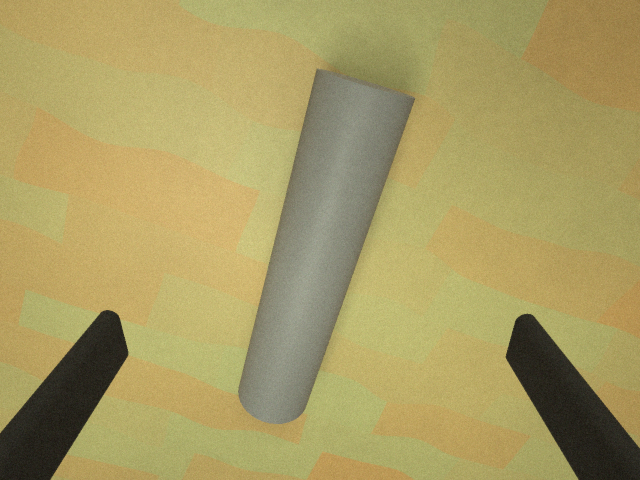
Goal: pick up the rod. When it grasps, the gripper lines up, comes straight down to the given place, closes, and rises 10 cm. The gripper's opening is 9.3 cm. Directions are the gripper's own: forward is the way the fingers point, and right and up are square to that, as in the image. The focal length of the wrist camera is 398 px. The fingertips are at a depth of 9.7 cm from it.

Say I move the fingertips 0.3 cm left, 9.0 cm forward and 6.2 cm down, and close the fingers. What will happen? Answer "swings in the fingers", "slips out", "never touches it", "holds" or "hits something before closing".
holds

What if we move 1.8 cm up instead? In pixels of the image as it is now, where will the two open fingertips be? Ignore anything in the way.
(110, 266) and (525, 270)

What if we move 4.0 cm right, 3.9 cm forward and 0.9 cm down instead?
(299, 281) and (571, 283)

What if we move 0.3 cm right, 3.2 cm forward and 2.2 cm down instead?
(188, 324) and (461, 326)

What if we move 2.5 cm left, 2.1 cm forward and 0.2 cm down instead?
(71, 291) and (390, 294)

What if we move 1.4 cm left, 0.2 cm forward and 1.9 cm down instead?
(90, 382) and (436, 385)

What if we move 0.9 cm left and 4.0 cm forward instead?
(150, 256) and (429, 258)
